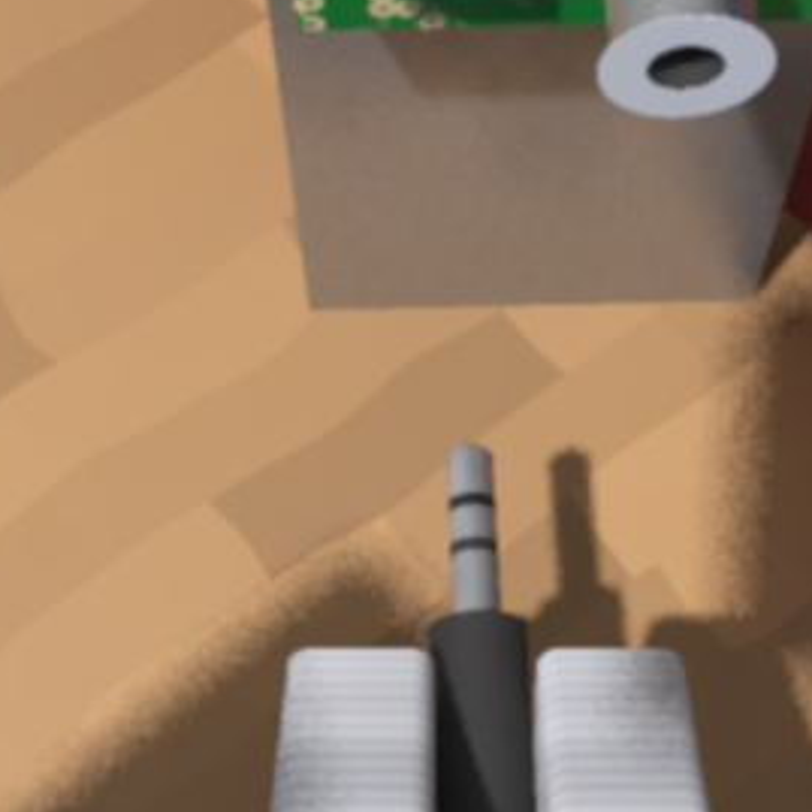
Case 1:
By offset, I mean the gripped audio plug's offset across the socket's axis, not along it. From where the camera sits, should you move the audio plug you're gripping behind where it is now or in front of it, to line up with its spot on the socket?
In front
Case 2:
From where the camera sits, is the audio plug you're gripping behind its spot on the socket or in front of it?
Behind
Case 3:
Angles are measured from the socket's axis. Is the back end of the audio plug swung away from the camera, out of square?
No
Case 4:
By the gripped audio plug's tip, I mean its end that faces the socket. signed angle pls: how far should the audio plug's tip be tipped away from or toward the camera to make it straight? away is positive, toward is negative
-3°
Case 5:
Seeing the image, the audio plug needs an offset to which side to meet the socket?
The right
